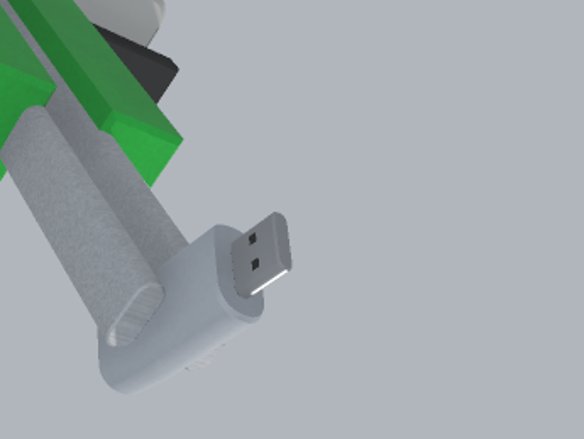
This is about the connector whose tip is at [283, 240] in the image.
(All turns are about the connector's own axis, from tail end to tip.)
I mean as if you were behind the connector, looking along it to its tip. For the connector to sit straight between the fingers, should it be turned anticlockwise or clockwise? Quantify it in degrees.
Clockwise, 4 degrees
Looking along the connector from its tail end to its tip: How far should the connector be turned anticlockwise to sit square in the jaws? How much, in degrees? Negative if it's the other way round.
-4
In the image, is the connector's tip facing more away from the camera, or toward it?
Toward
